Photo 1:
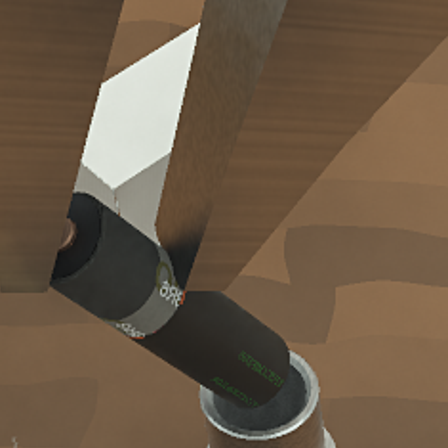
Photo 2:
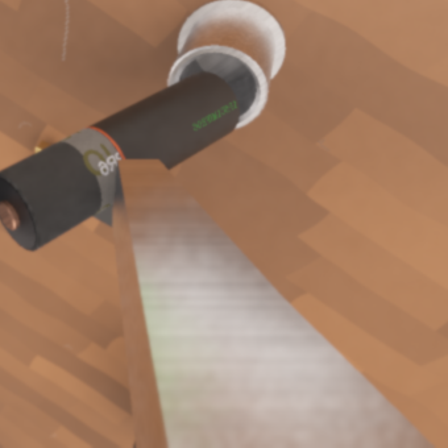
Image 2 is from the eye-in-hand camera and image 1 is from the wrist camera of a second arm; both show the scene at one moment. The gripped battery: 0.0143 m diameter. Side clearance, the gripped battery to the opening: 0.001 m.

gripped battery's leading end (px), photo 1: (255,370)
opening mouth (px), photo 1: (259,389)
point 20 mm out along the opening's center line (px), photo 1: (246,312)
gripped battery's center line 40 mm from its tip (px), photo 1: (108,267)
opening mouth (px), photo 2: (215,91)
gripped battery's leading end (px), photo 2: (211,103)
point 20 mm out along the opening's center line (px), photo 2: (198,142)
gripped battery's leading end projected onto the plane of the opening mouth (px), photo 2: (215,91)
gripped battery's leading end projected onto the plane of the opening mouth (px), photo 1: (258,389)
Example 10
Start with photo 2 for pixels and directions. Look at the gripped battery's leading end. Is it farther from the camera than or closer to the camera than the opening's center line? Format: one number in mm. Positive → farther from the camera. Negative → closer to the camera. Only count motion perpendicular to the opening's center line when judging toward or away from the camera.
0
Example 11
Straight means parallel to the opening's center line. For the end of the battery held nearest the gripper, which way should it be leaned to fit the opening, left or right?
right
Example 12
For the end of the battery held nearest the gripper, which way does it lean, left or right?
left
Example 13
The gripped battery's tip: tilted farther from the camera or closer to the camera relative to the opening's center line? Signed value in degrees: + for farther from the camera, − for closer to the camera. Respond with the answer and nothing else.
-6
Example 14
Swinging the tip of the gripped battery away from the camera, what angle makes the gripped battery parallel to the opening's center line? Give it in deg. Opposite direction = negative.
6
